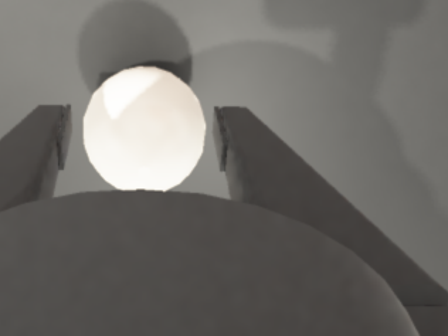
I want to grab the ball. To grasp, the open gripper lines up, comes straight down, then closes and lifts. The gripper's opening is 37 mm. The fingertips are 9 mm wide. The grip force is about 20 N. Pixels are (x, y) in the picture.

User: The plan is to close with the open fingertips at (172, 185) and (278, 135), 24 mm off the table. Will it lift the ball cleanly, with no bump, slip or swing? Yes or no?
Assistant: No
